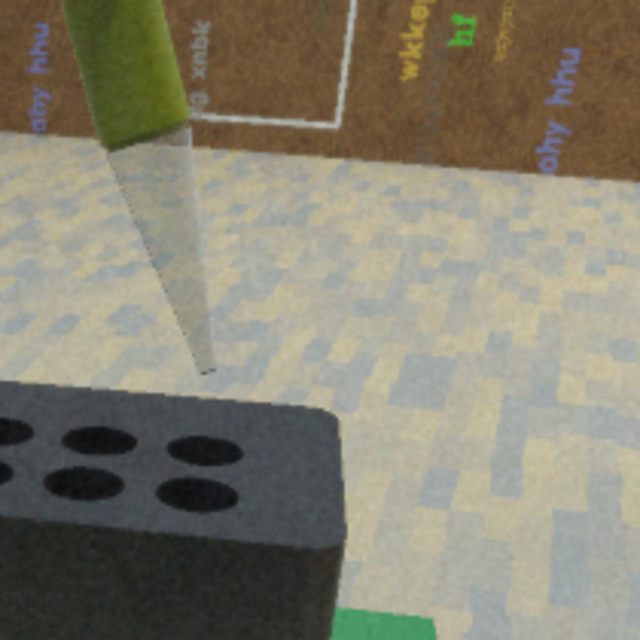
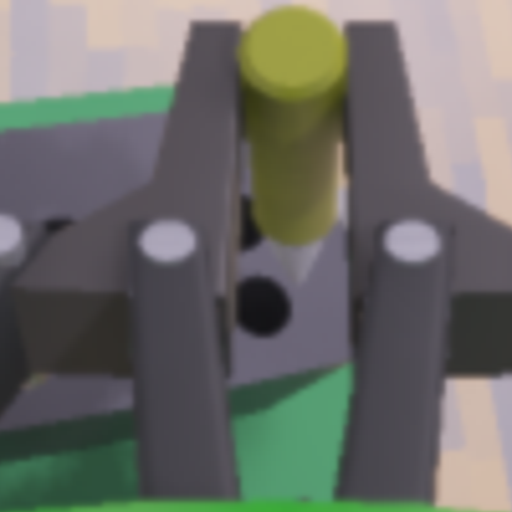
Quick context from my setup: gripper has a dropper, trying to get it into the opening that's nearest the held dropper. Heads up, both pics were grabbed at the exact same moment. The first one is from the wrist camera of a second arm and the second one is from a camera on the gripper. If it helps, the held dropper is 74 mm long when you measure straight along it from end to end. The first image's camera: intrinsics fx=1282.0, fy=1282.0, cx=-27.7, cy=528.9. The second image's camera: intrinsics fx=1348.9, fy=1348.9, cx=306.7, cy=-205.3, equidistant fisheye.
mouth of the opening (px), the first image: (197, 494)
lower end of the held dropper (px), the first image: (208, 371)
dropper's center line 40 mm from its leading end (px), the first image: (119, 36)
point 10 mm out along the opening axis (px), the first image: (203, 421)
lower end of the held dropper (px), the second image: (297, 277)
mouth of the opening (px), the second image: (260, 306)
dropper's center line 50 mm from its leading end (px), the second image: (294, 142)
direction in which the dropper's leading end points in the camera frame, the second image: [0.00, 0.62, 0.78]
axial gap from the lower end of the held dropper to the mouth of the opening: 16 mm
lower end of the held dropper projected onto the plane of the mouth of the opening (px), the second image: (260, 306)
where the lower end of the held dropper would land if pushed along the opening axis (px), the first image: (197, 494)
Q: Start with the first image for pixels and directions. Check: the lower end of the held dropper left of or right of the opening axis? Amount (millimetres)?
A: 0 mm
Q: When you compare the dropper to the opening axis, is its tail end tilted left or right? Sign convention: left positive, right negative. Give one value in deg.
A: 20
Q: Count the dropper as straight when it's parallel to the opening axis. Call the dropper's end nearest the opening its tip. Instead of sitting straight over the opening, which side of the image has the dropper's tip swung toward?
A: Right
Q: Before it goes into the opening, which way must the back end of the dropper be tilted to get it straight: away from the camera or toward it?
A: The back end must be tilted 8° toward the camera.
